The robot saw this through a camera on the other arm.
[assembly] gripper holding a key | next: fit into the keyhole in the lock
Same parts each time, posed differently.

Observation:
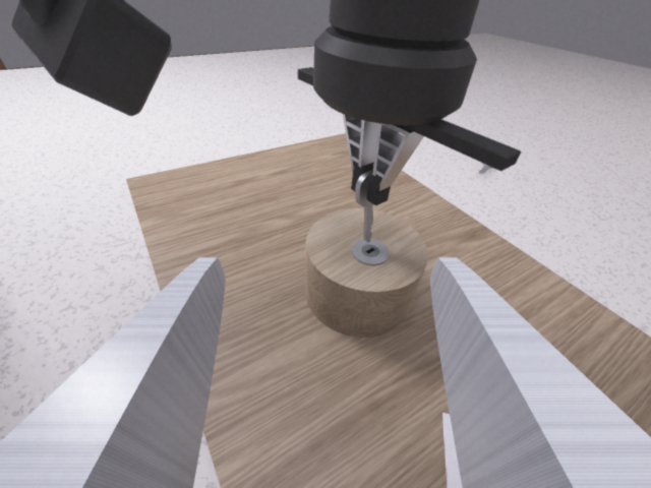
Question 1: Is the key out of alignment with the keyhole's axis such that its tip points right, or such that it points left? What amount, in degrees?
7° right
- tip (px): (367, 241)
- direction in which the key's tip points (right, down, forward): [0.04, 0.80, 0.60]

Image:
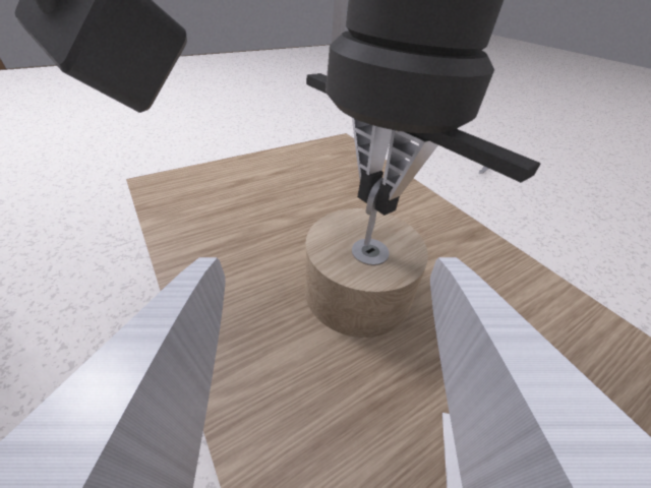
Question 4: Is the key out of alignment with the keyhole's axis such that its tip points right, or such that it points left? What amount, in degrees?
1° left
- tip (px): (366, 245)
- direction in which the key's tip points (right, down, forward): [-0.07, 0.72, 0.69]

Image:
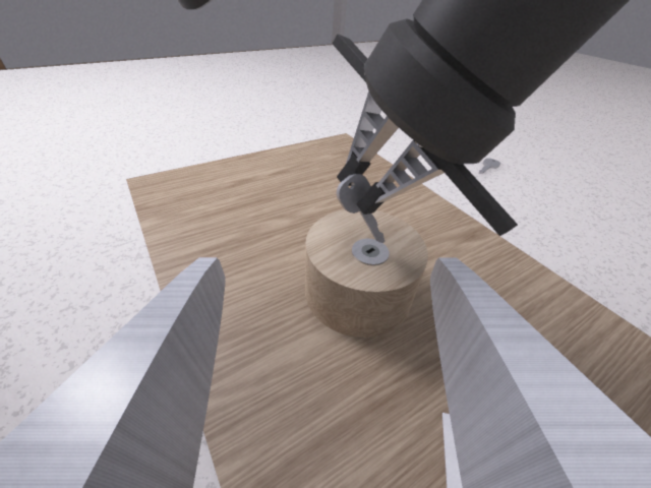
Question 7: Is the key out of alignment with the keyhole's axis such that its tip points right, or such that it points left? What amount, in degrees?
34° right
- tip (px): (383, 241)
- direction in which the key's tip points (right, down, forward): [0.50, 0.71, 0.49]

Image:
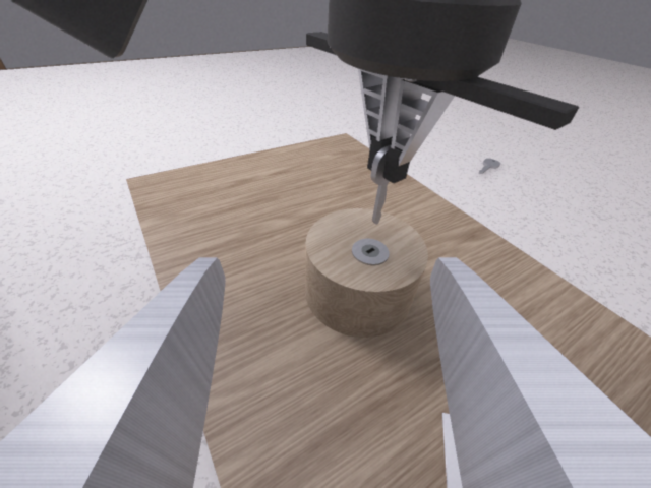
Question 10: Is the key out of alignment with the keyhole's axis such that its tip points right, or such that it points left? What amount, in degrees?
0°
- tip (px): (376, 223)
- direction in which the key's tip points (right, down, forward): [-0.06, 0.74, 0.67]

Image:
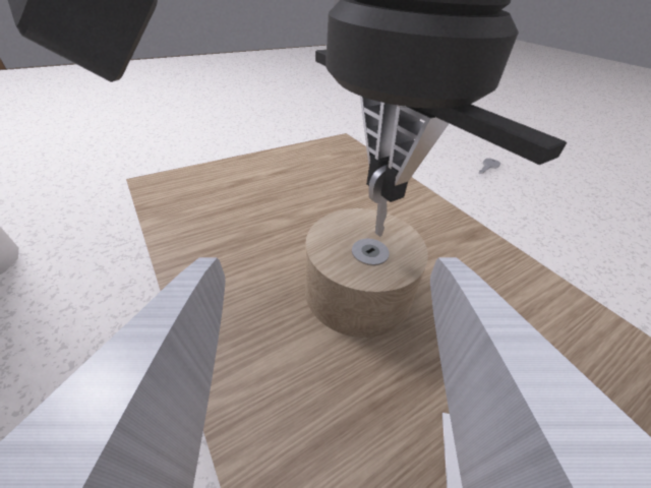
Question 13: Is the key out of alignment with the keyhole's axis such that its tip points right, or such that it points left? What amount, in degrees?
4° right
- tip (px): (379, 235)
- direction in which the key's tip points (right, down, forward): [0.04, 0.69, 0.73]

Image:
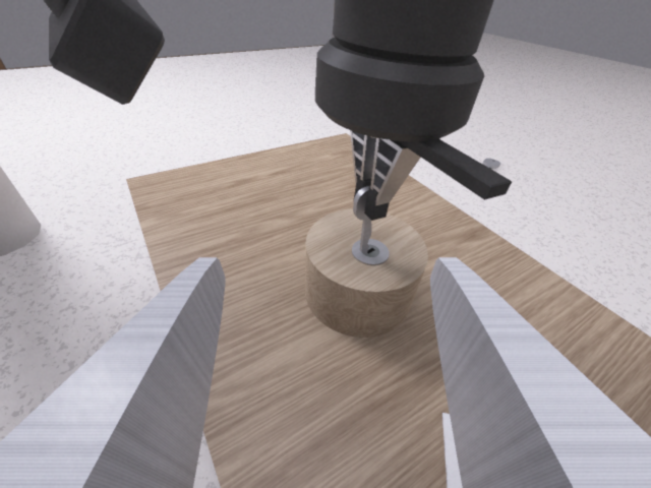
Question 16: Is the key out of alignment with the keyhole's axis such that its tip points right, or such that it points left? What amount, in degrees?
3° right
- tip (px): (364, 253)
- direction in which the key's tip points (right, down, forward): [-0.01, 0.76, 0.65]
